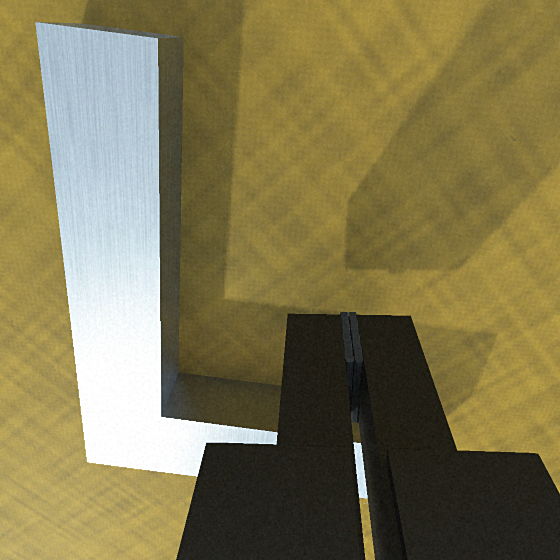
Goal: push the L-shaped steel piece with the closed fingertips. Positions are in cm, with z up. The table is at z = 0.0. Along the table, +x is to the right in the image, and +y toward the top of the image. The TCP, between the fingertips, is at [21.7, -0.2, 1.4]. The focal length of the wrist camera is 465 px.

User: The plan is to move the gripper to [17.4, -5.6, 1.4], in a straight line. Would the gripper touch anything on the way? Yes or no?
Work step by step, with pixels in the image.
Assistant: Path of the gripper's tip: [346, 341] to [194, 477]
Height above the table: 1.4 cm to 1.4 cm
After 2.2 cm, a finger hits the L-shaped steel piece at [235, 427].
Answer: Yes
